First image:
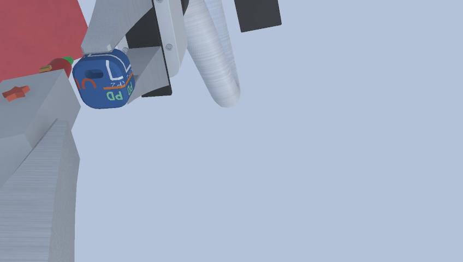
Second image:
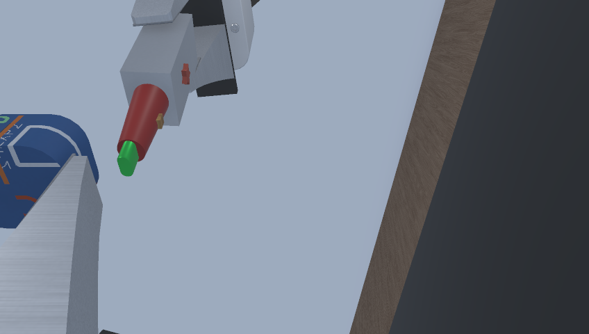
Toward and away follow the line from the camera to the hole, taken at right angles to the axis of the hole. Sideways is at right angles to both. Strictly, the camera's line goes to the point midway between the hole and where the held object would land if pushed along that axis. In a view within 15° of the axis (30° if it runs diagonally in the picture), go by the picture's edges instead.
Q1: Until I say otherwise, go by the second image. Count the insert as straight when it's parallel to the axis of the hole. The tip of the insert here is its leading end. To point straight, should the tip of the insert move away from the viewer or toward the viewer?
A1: toward
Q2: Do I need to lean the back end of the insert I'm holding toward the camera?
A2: No.
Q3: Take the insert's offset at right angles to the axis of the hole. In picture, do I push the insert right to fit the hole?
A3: No
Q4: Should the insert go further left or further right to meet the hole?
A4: left
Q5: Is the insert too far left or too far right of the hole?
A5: right
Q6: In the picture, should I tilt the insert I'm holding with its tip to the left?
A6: Yes
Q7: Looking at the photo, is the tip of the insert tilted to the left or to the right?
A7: To the right.
